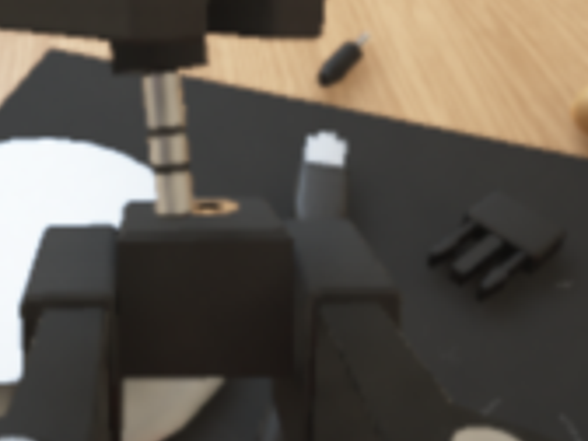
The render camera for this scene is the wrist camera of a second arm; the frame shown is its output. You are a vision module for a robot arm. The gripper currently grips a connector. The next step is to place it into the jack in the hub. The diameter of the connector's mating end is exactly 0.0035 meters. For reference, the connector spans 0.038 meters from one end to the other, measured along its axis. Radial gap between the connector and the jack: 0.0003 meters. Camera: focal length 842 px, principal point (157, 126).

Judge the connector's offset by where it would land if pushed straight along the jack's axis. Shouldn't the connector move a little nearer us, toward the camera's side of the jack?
No
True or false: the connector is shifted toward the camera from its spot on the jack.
True
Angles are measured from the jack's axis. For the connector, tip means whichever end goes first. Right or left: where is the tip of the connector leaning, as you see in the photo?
right
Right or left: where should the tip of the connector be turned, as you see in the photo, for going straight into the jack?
left
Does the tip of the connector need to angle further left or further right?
Further left
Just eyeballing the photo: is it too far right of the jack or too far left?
It's too far left.
